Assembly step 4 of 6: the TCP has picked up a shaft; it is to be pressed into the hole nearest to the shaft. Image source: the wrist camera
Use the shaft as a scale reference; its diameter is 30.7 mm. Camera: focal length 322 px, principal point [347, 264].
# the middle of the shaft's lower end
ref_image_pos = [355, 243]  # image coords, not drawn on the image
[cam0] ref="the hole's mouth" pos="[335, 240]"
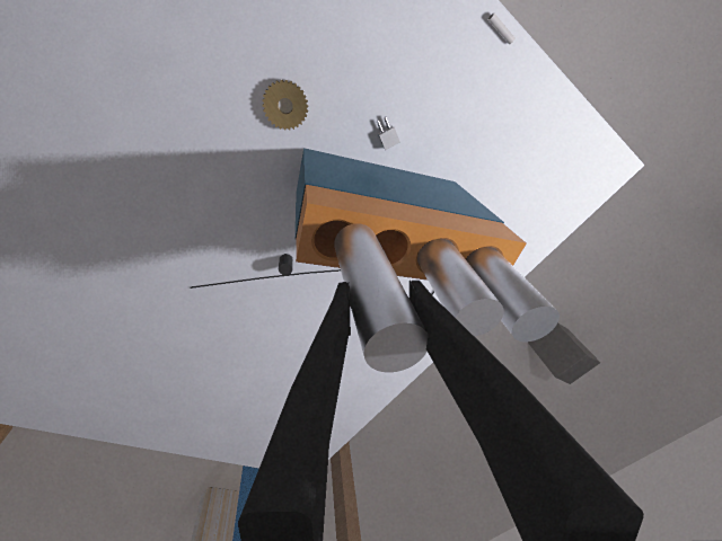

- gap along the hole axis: 5 mm

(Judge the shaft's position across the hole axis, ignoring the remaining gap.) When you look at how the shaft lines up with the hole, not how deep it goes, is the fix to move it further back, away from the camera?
No

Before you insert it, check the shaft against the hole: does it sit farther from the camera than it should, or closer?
Farther
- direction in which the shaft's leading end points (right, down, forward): [-0.16, -0.52, 0.84]

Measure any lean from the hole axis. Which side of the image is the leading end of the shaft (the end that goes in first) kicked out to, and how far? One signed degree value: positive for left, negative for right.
3°

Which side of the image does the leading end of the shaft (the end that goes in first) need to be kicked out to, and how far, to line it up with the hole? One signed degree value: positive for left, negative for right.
-3°

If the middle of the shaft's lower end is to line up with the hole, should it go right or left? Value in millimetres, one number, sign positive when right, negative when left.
-14

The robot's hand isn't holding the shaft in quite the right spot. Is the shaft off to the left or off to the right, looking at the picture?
It's off to the right.

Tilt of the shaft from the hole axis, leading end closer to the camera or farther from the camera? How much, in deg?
farther, 1 degree
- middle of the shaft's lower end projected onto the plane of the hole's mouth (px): [354, 240]
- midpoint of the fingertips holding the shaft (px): [379, 299]
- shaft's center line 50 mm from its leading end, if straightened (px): [367, 284]
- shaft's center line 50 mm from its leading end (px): [370, 282]
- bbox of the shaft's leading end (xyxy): [334, 223, 376, 261]
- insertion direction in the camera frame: [-0.12, -0.54, 0.83]
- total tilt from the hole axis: 3 degrees
